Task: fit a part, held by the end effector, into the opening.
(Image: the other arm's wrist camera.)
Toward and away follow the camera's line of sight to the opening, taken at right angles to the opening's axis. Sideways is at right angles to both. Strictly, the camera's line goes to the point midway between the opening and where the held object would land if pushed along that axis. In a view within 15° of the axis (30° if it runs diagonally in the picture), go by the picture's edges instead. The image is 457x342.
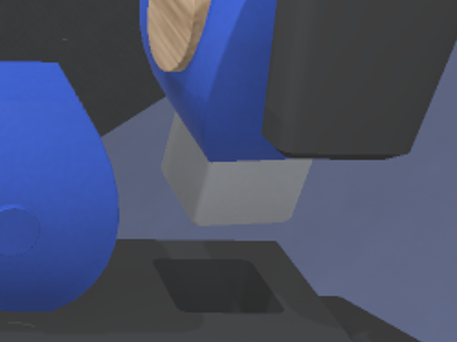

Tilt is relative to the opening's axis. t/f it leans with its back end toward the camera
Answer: true
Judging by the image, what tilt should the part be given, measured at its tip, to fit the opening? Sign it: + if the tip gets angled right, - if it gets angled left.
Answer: 4.3°
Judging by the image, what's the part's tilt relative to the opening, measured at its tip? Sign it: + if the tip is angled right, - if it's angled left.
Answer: -4.3°
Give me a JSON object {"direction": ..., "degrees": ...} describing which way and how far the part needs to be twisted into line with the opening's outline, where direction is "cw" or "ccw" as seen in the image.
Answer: {"direction": "cw", "degrees": 5.7}
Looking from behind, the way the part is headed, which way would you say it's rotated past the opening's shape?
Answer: Counterclockwise.
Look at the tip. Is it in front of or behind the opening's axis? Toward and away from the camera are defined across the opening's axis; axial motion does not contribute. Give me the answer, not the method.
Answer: Behind
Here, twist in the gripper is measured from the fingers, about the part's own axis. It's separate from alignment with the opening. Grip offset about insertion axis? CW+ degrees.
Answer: -5.7°
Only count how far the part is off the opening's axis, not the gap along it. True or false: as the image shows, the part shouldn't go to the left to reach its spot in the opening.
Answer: True
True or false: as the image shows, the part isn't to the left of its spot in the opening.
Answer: False
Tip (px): (222, 194)
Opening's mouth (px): (216, 284)
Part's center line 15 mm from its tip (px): (254, 93)
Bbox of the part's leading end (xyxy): [160, 166, 289, 226]
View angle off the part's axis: 57.2°
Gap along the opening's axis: 10.3 mm
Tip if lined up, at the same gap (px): (232, 214)
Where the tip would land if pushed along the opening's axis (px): (207, 263)
